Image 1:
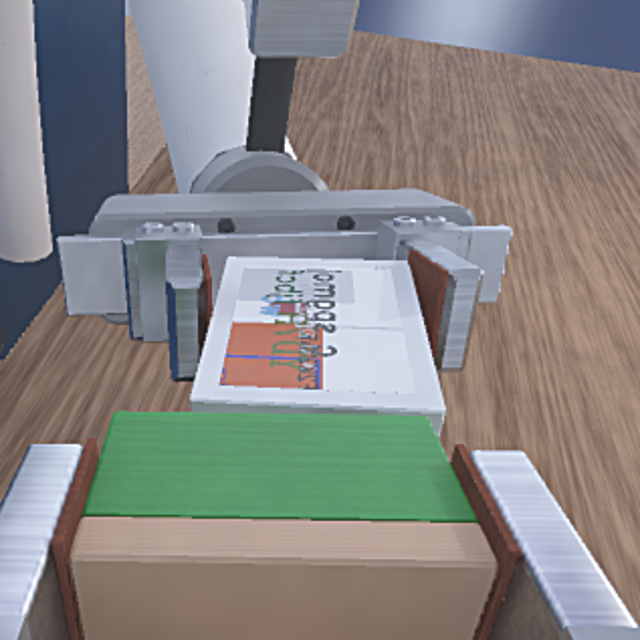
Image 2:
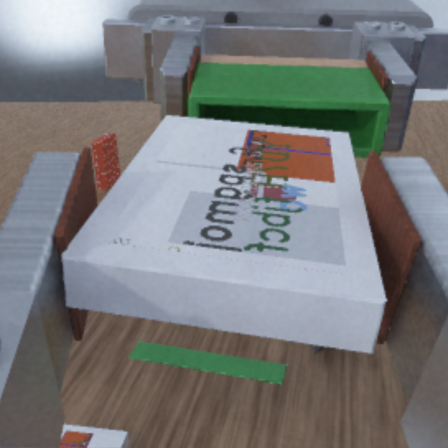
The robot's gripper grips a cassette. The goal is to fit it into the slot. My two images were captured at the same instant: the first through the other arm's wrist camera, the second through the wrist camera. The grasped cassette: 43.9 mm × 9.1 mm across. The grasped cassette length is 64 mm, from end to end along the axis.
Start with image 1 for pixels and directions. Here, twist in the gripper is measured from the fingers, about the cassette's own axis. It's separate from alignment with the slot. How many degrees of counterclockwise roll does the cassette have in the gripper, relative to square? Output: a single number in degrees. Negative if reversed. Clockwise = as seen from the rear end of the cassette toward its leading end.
-1

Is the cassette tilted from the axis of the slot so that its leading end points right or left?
Left

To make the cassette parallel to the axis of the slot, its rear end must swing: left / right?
Left

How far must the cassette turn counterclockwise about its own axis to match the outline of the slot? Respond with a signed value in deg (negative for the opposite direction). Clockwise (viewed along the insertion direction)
1

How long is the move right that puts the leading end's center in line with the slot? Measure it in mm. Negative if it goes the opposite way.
-8.3

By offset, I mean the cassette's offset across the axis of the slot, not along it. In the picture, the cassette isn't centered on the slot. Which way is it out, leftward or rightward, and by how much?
Rightward, 8.3 mm

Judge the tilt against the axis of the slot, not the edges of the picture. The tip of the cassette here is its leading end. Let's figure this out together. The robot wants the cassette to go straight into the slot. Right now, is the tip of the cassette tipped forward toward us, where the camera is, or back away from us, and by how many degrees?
Back away from us, 4 degrees.

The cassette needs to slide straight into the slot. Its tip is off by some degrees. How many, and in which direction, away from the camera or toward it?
4 degrees, away from the camera.
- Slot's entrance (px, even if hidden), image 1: [268, 454]
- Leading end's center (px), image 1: [313, 426]
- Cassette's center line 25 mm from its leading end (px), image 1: [314, 355]
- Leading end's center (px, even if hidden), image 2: [253, 140]
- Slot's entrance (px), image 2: [286, 127]
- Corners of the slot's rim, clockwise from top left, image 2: [199, 105], [378, 112], [371, 149], [199, 141]
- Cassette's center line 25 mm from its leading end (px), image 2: [243, 183]
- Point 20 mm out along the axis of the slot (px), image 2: [291, 164]
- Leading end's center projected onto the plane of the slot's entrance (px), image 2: [253, 125]
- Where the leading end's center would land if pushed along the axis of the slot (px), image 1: [318, 454]
